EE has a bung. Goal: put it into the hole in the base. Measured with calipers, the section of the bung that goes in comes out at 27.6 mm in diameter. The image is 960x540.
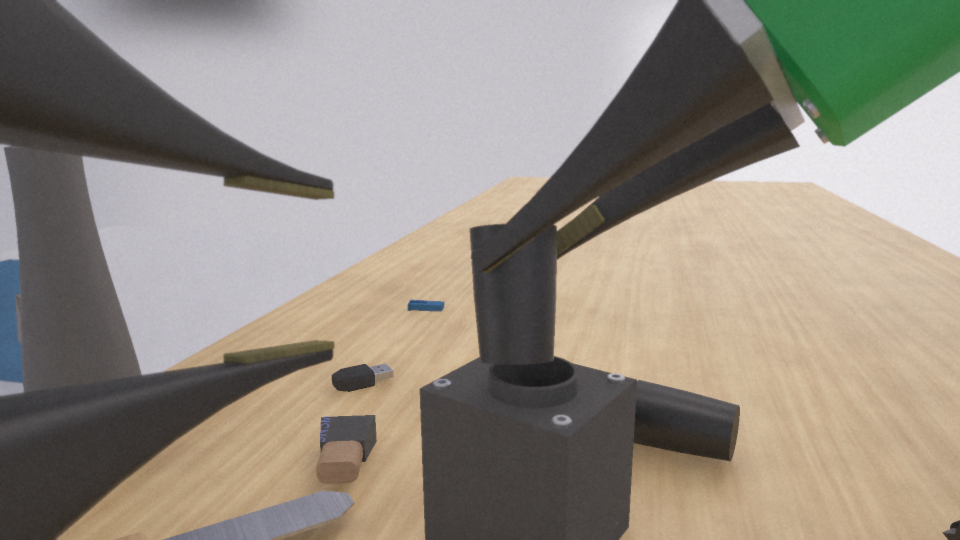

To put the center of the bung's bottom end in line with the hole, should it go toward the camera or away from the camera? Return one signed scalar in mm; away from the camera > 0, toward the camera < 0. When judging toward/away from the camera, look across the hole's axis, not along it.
5

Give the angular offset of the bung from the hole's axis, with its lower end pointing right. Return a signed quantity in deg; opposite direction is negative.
2.0

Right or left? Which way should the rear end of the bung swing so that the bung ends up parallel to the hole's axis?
right

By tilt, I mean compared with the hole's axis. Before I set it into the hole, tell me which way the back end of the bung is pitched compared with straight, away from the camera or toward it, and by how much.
Away from the camera by 16.6°

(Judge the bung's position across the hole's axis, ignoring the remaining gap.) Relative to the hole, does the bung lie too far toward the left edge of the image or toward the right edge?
It lies too far toward the left edge.

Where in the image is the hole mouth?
(532, 369)

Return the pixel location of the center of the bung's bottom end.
(516, 360)

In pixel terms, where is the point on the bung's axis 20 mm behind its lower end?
(515, 300)

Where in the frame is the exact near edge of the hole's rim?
(533, 387)

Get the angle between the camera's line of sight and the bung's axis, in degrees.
84.1°

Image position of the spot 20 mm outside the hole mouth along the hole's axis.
(533, 313)

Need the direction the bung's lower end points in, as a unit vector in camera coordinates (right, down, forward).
[0.03, 1.00, -0.04]

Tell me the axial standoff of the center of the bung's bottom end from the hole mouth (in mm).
5 mm

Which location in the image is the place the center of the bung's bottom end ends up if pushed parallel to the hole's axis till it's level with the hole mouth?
(516, 375)
